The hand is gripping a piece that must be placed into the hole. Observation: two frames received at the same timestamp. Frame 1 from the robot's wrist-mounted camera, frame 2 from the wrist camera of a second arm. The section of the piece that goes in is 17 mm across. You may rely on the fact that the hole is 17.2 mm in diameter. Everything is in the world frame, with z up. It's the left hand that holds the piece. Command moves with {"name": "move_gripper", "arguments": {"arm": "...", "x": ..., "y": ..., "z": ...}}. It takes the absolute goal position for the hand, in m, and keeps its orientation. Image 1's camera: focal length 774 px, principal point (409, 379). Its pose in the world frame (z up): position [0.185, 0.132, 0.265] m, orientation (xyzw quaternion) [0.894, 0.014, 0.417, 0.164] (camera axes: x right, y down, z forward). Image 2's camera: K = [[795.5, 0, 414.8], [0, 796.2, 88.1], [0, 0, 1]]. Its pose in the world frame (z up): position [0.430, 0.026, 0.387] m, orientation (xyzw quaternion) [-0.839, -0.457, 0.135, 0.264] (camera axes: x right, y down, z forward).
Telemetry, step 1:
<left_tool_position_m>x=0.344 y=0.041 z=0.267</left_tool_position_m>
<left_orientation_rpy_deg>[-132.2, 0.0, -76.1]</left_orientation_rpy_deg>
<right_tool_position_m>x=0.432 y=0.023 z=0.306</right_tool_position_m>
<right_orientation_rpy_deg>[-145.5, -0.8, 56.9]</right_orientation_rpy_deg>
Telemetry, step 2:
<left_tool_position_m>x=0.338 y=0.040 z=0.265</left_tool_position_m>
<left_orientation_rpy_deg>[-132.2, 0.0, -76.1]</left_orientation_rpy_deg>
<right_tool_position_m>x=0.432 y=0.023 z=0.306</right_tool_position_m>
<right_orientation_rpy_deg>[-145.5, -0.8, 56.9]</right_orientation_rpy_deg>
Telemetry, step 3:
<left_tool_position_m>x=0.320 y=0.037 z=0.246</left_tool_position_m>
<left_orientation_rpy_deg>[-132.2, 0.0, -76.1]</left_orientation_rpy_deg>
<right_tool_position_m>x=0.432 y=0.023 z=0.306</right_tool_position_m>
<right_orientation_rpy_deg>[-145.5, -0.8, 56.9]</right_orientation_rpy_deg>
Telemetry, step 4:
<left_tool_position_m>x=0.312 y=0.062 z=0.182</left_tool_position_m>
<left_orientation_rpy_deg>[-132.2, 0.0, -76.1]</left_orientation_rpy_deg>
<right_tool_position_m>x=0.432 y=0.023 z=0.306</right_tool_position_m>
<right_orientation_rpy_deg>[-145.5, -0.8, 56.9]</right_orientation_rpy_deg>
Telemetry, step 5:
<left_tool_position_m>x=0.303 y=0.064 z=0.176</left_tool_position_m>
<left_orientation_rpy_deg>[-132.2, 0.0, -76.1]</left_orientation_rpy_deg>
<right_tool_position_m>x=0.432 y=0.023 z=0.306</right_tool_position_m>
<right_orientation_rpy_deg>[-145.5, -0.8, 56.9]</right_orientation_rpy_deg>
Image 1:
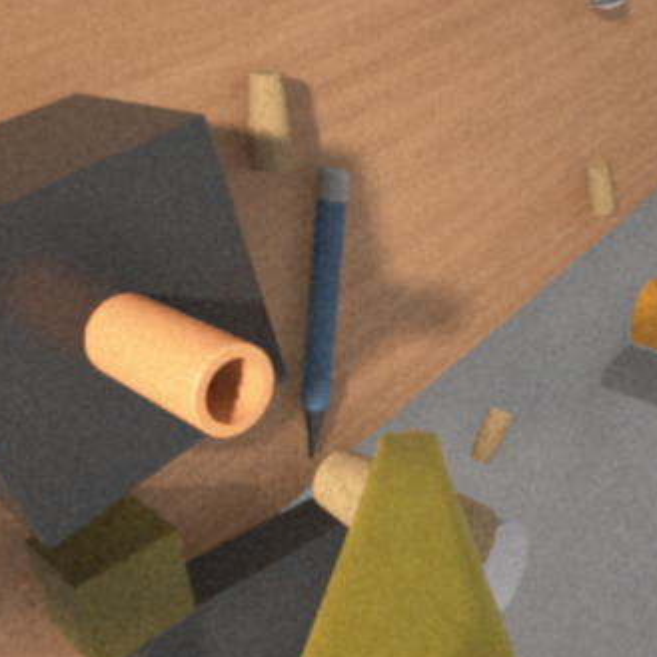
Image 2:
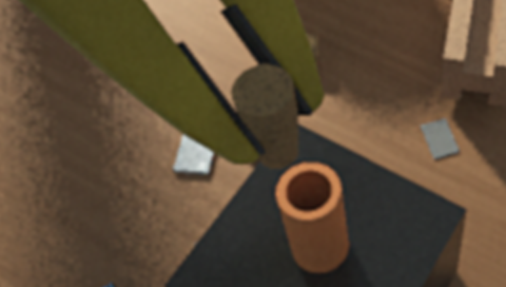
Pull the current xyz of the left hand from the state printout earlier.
x=0.303 y=0.064 z=0.176

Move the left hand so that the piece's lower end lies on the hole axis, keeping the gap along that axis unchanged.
{"name": "move_gripper", "arguments": {"arm": "left", "x": 0.303, "y": 0.072, "z": 0.176}}

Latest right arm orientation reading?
[-145.5, -0.8, 56.9]
